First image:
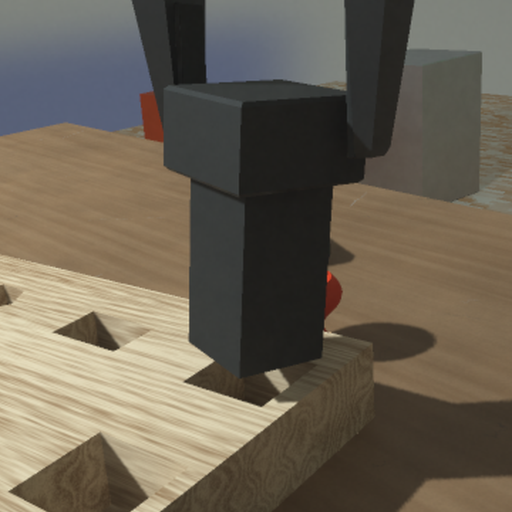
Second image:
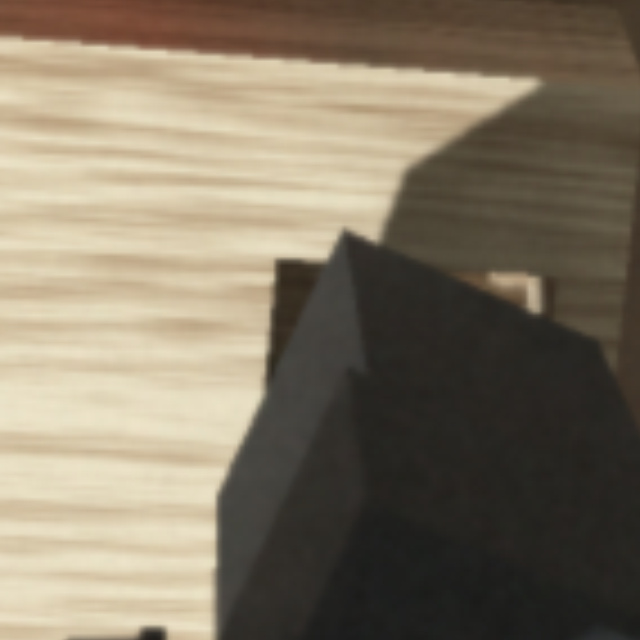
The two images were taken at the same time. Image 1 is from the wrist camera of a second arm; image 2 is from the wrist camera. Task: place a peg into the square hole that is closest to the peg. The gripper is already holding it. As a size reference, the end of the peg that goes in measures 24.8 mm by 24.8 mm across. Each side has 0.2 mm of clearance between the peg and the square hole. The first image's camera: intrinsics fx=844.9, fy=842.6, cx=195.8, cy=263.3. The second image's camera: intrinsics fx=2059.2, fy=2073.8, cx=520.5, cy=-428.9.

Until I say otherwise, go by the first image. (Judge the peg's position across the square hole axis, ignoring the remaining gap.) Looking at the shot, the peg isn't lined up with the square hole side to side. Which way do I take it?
Left
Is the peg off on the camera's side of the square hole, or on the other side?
the other side
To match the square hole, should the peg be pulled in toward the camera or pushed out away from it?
Pulled in
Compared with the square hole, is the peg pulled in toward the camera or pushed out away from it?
Pushed out
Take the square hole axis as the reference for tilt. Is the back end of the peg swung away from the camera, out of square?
Yes
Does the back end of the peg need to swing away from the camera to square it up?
No
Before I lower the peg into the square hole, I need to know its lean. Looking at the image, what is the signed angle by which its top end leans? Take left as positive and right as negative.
-6°
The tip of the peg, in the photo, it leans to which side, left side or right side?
left
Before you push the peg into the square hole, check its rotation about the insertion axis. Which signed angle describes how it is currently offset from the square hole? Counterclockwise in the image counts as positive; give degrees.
-20°
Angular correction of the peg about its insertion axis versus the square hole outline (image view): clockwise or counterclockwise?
counterclockwise
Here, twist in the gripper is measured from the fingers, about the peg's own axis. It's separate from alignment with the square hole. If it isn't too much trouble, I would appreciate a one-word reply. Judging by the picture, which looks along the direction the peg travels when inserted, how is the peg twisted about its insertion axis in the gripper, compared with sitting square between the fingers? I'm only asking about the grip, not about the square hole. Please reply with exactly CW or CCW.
CW
